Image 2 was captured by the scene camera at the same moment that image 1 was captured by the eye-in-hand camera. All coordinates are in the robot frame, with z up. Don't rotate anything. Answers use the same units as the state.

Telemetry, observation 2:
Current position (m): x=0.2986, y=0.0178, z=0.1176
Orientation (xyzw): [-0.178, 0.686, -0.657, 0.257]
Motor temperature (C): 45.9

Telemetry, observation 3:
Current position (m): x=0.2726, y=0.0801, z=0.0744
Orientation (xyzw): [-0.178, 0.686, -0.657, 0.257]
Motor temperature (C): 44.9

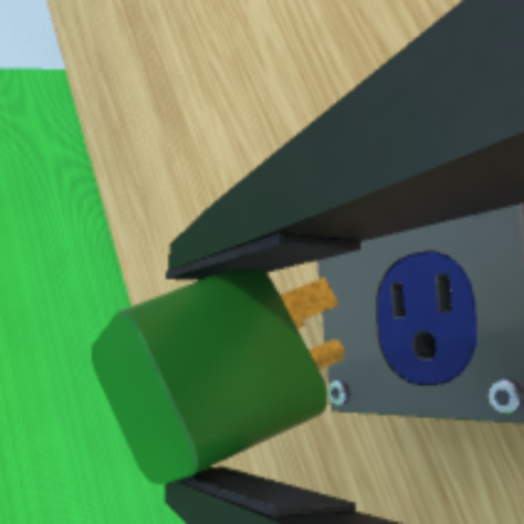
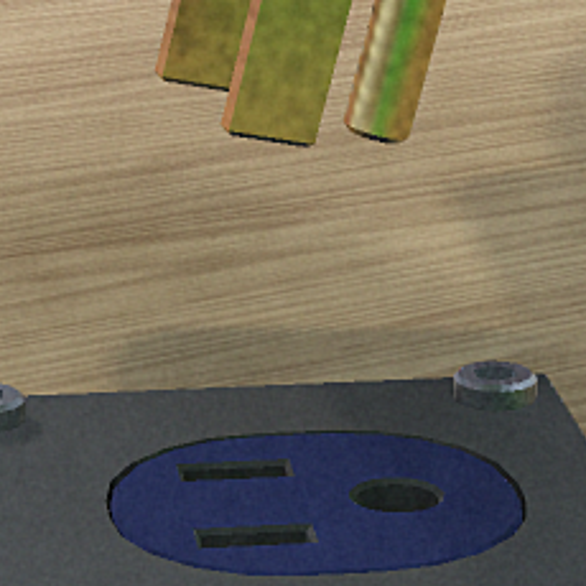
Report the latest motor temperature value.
44.9 C
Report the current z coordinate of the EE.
0.0744 m
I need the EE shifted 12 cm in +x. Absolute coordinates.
x=0.3926, y=0.0801, z=0.0744
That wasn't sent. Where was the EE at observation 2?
x=0.2986, y=0.0178, z=0.1176
